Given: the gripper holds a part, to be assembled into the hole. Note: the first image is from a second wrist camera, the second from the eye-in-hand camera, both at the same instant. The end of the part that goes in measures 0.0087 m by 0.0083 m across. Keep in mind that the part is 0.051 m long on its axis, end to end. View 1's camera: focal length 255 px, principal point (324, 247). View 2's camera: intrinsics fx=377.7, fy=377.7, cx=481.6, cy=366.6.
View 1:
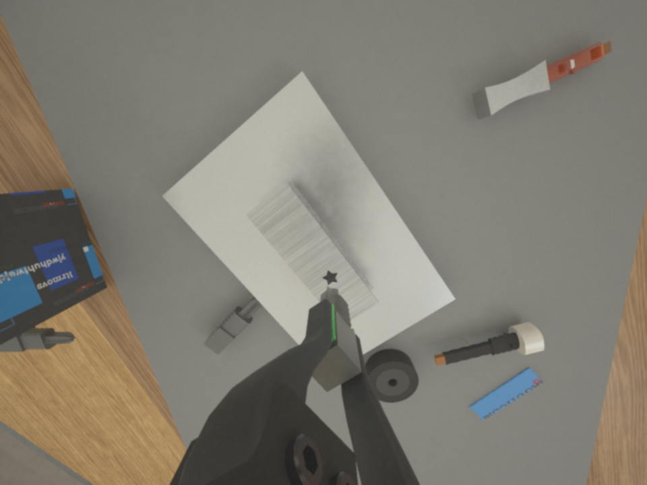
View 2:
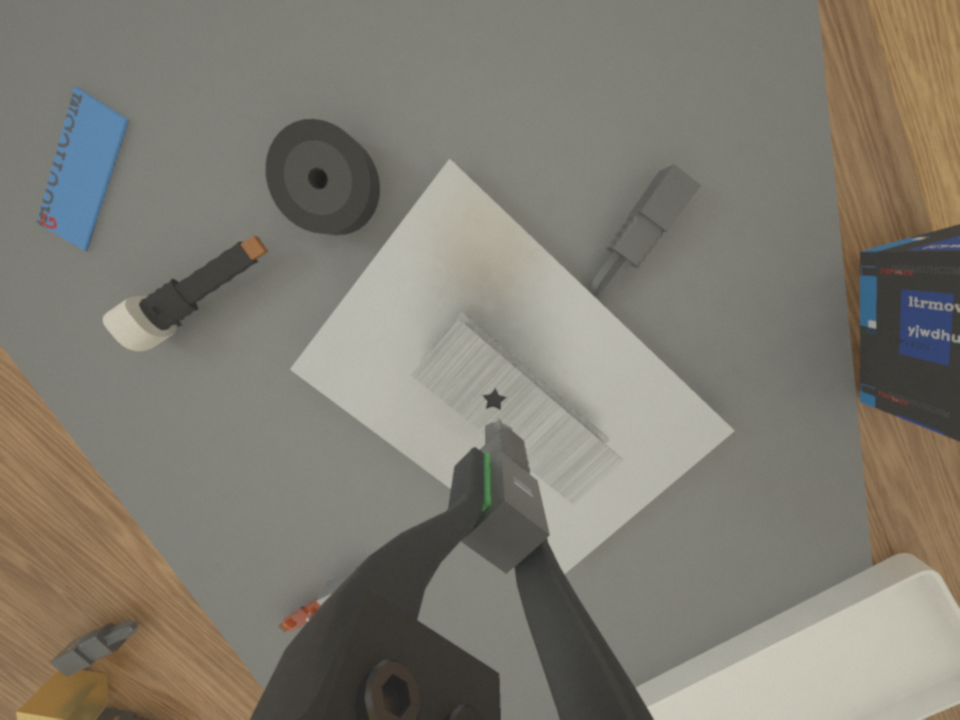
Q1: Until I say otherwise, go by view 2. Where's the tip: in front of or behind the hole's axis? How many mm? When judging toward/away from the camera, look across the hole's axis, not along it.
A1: behind, 1.3 mm
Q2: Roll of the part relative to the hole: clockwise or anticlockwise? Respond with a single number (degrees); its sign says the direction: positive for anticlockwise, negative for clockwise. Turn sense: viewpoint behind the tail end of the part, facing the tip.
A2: 0
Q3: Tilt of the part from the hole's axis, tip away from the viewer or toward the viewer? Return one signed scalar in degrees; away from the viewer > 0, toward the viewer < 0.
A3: 0
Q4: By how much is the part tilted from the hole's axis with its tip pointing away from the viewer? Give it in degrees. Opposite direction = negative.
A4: 0
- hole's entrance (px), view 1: (330, 277)
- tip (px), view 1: (330, 290)
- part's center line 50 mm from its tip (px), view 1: (332, 365)
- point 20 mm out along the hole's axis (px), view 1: (331, 294)
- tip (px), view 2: (497, 425)
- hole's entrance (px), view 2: (494, 399)
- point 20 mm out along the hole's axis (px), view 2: (495, 422)
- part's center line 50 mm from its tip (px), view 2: (505, 533)
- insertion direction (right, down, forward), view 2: [0.01, -0.29, 0.96]
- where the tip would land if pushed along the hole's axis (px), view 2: (496, 403)
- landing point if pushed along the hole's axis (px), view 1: (329, 275)
